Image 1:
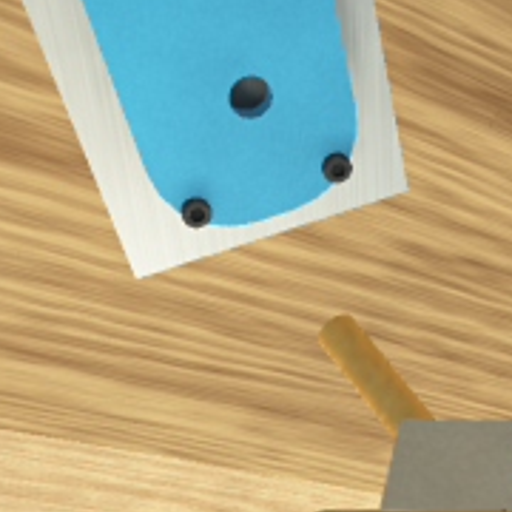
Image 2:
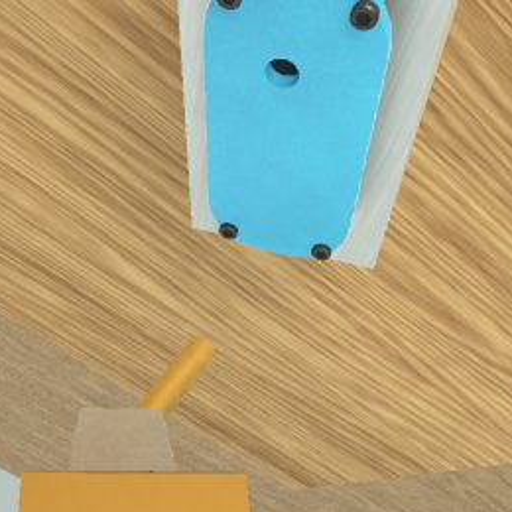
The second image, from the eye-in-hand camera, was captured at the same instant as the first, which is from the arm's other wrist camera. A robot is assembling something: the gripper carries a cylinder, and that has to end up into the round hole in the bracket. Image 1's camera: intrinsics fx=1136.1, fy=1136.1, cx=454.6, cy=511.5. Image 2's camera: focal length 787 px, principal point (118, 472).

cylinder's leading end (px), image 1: (336, 330)
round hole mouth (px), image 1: (250, 97)
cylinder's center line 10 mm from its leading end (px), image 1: (380, 385)
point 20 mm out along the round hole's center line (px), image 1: (282, 154)
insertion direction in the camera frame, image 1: [-0.35, -0.66, 0.66]
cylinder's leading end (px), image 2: (203, 348)
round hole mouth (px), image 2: (282, 73)
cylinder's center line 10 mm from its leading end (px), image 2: (172, 386)
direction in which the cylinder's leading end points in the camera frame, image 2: [0.56, -0.70, 0.44]
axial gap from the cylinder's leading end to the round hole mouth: 63.6 mm
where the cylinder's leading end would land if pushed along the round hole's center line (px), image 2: (305, 77)
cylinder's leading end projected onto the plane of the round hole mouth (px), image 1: (221, 106)
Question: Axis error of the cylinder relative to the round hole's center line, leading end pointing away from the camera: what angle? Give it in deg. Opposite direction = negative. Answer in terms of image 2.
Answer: 11
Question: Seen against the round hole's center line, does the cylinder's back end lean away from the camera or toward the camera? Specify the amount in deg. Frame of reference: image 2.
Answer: 11° toward
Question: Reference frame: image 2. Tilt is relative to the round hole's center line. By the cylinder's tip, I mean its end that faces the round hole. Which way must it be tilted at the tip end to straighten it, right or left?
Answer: left
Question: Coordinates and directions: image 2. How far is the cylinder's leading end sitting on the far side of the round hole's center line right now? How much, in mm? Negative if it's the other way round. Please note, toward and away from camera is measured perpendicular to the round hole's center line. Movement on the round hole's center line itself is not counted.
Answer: -1.1
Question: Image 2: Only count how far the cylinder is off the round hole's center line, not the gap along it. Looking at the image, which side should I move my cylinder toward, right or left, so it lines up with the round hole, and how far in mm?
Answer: Left, 4.7 mm
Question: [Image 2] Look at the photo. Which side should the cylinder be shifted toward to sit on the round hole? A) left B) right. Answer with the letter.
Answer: A
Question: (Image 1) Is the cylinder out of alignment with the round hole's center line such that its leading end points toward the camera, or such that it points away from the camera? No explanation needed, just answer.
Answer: toward
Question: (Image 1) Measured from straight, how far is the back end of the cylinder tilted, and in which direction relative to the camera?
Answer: 16°, away from the camera
